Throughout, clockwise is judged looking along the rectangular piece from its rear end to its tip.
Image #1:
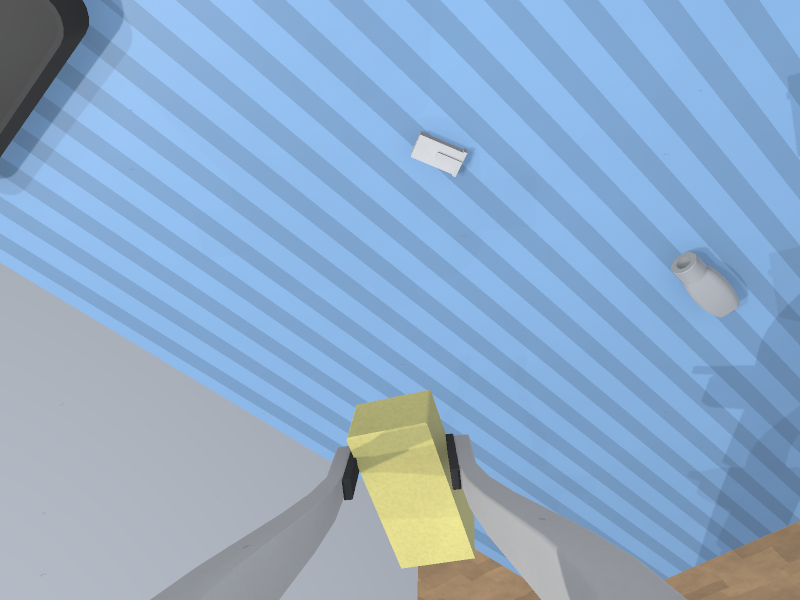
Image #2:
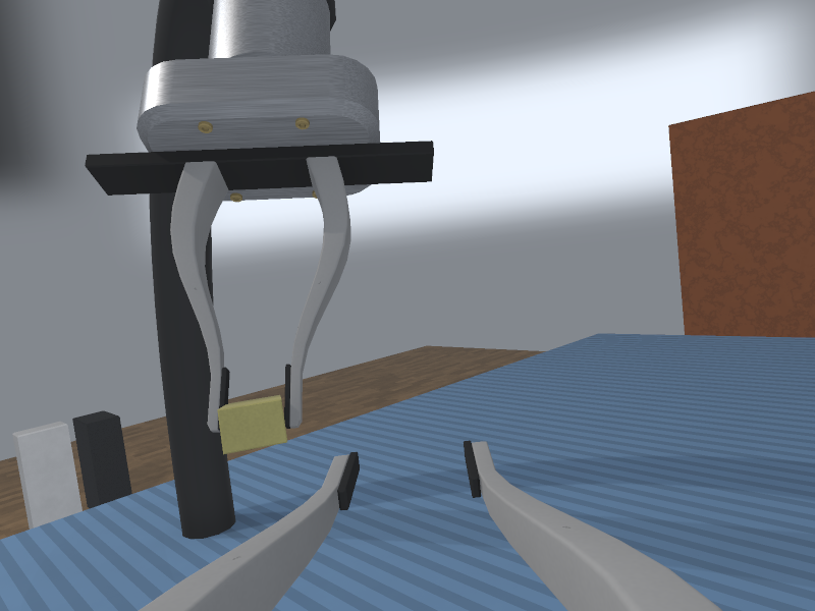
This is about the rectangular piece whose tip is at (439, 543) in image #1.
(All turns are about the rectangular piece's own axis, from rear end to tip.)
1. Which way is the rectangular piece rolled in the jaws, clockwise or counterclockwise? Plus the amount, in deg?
6 degrees clockwise
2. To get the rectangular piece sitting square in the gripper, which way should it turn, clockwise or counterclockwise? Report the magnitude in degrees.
6 degrees counterclockwise
